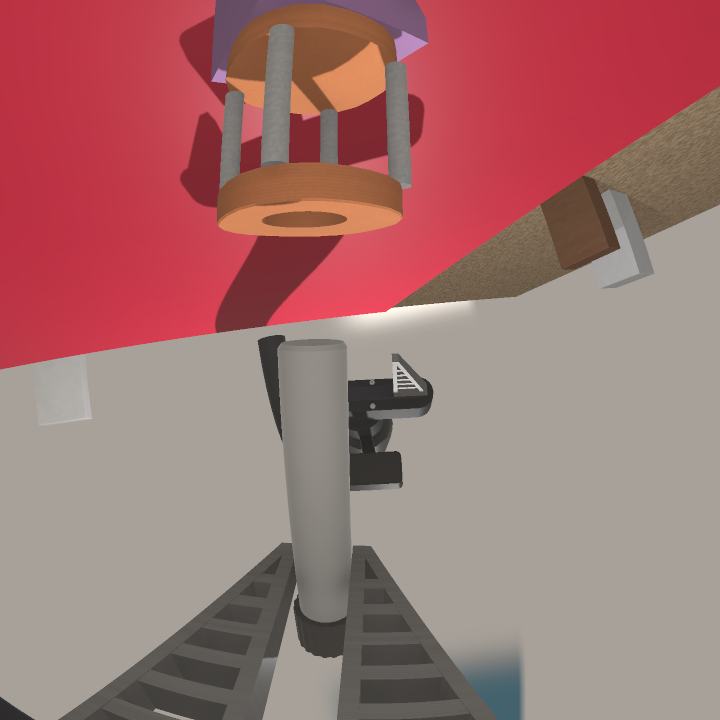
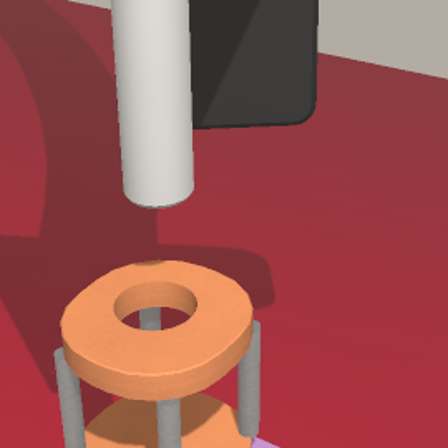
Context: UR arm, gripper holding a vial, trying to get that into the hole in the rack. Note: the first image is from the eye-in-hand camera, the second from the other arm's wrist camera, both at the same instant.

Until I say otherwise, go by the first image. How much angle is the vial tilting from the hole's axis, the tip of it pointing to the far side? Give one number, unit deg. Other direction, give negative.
1
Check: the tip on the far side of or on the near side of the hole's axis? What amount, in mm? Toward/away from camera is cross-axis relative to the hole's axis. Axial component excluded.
Near side, 3.8 mm
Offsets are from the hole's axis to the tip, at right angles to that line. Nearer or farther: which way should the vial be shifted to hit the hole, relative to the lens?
Farther
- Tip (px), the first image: (312, 342)
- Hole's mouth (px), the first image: (304, 220)
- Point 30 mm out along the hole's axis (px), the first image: (306, 356)
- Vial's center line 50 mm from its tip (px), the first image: (321, 543)
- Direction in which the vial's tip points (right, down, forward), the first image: [-0.01, -0.99, -0.15]
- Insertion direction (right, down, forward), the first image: [-0.01, -0.99, -0.17]
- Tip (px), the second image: (158, 192)
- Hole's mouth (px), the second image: (155, 305)
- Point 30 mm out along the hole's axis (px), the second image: (148, 186)
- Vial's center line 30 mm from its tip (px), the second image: (152, 55)
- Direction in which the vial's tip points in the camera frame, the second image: [0.08, 0.73, 0.68]
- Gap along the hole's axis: 26.5 mm
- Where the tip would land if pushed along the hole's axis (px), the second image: (163, 295)
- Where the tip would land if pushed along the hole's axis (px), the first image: (310, 216)
